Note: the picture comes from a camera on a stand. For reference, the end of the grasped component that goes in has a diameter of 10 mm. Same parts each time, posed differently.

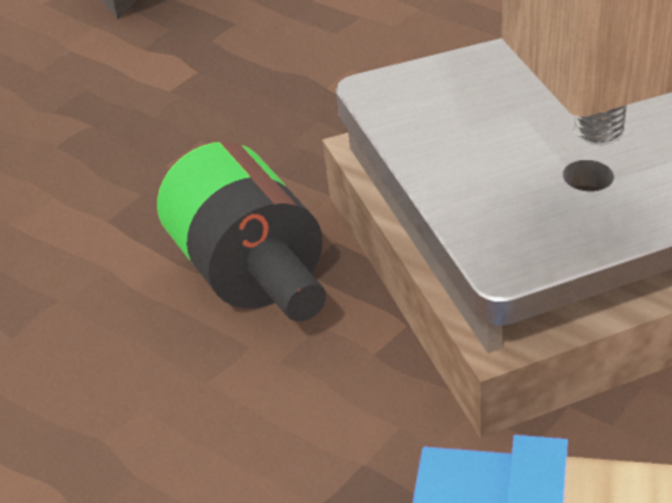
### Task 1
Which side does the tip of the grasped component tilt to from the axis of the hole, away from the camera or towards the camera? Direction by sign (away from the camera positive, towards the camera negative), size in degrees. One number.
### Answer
0
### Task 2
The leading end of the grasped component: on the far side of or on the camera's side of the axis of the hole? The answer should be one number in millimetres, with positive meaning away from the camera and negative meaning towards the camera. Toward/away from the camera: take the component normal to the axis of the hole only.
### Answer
1.0
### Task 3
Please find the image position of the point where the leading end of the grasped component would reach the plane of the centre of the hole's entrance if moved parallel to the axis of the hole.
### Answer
[594, 172]
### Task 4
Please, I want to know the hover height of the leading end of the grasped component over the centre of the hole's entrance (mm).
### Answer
9.8

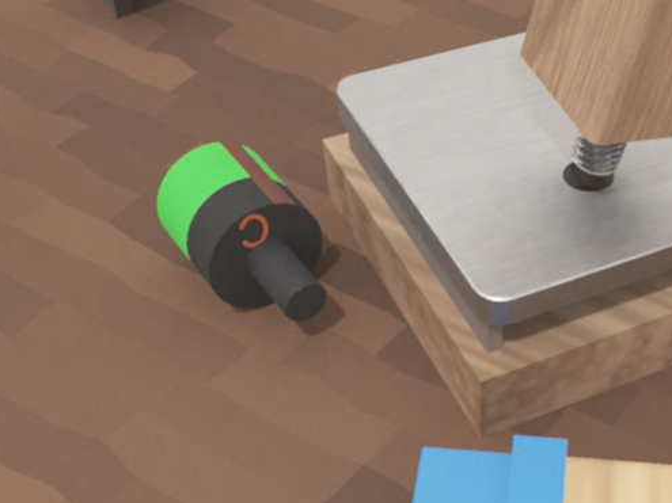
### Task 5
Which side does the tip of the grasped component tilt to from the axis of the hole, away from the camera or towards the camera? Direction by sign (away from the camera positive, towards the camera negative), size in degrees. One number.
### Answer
-3
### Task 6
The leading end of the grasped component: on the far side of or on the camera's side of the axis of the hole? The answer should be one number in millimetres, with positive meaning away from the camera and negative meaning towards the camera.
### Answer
1.4
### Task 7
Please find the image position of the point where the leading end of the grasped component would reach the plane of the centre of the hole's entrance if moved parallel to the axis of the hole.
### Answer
[593, 171]
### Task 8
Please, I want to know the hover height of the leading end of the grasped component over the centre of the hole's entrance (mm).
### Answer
2.5

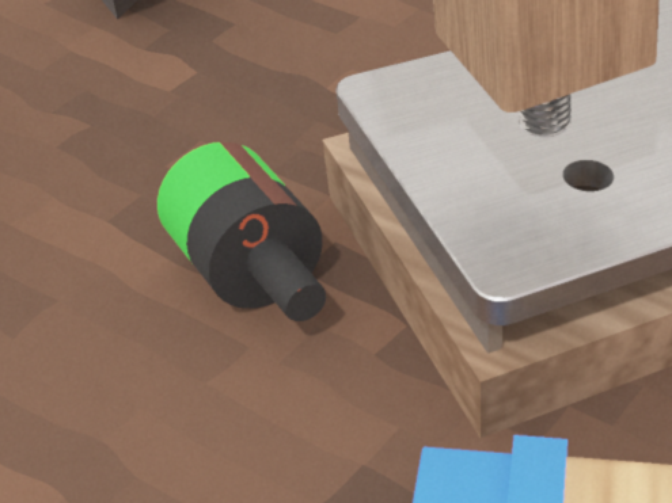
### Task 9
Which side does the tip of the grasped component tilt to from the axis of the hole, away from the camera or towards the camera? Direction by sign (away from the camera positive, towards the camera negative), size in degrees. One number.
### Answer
2
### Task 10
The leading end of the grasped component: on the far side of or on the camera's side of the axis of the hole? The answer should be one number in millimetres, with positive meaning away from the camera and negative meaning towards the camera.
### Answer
-4.4
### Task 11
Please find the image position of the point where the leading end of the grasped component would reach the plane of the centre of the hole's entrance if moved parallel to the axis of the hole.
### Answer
[541, 185]
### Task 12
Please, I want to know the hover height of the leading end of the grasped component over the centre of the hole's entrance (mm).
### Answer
14.7

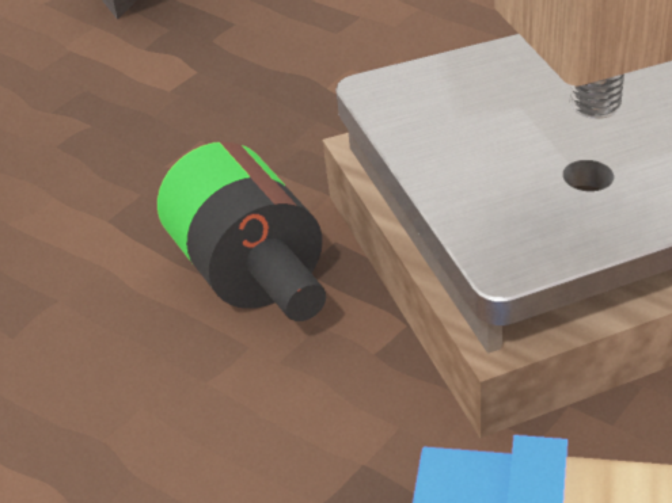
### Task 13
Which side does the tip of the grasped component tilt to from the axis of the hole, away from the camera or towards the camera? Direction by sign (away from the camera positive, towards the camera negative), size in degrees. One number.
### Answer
0
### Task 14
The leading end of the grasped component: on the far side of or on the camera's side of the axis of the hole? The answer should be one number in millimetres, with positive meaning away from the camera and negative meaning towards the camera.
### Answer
0.0
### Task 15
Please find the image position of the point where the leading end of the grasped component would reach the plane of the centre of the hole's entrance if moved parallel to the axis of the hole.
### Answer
[588, 175]
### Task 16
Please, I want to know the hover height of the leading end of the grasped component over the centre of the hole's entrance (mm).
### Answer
16.3

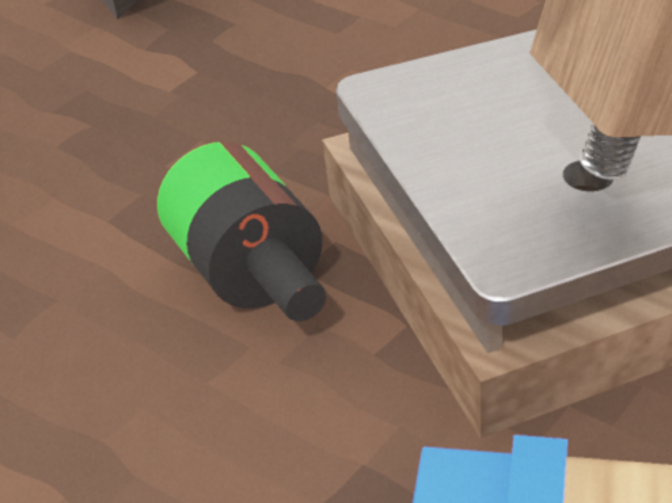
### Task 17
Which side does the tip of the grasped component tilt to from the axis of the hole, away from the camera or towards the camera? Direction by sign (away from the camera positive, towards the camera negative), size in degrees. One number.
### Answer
-8
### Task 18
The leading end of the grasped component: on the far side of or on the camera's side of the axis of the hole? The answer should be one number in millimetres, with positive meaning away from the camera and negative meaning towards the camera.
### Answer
-3.1
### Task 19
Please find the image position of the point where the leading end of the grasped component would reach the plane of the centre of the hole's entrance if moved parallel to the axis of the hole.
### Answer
[600, 186]
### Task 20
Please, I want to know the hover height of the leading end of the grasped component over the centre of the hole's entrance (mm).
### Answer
4.9
